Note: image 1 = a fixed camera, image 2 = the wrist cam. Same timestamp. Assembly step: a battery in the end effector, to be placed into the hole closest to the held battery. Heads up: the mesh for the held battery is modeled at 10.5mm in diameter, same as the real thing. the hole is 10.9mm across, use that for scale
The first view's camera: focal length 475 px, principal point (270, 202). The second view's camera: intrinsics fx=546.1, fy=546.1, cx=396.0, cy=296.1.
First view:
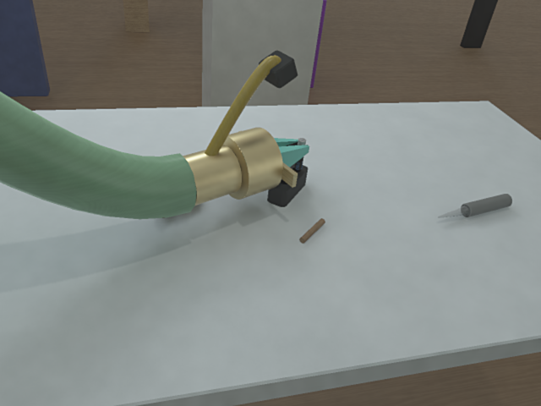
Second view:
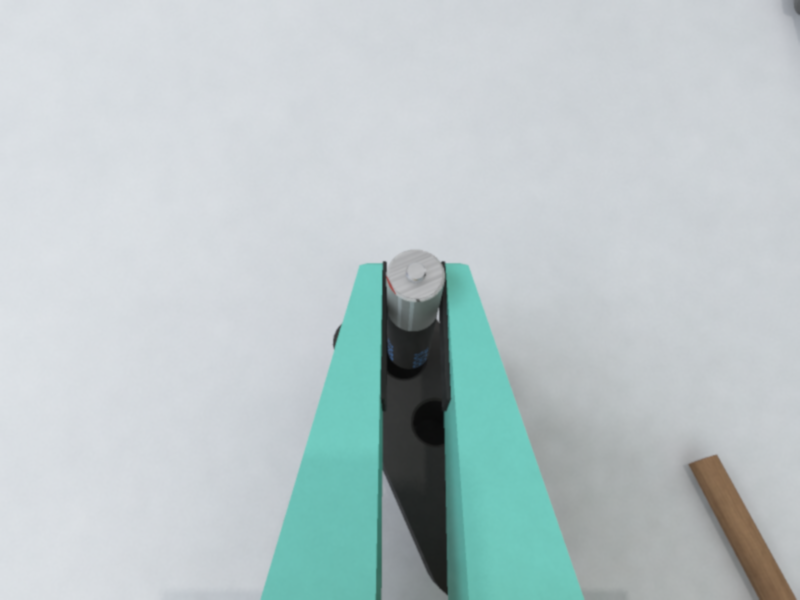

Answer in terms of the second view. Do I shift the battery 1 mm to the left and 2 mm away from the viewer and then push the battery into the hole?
No. That move goes the wrong way. Move the battery 1 mm to the left and 2 mm toward the viewer. Then slide it straight in.
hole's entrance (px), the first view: (296, 169)
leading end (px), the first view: (298, 168)
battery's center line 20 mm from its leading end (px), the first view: (300, 155)
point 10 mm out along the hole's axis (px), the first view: (297, 163)
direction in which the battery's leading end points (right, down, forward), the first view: [-0.08, 0.79, 0.61]
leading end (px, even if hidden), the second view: (408, 349)
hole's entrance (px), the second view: (404, 357)
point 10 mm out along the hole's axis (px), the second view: (404, 344)
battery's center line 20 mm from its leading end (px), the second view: (411, 321)
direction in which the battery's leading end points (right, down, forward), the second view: [-0.01, 0.39, 0.92]
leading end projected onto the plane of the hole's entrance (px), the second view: (408, 352)
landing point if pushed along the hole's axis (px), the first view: (298, 169)
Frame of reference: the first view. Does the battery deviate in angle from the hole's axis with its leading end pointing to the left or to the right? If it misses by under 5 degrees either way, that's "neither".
neither
